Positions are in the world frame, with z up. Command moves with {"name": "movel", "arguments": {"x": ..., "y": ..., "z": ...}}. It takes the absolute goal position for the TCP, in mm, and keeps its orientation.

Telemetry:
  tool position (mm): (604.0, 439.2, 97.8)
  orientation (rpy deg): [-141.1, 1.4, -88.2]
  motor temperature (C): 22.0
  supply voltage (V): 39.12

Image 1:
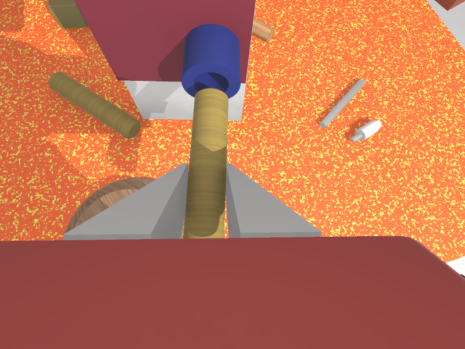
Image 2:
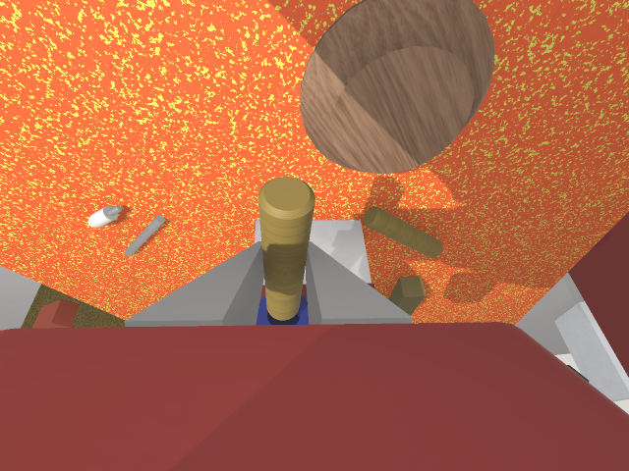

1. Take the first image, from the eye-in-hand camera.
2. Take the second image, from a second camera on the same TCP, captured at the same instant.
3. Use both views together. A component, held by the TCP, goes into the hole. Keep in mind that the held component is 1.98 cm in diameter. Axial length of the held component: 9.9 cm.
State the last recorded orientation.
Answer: [-141.1, 1.4, -88.2]
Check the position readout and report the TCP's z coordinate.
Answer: 97.8
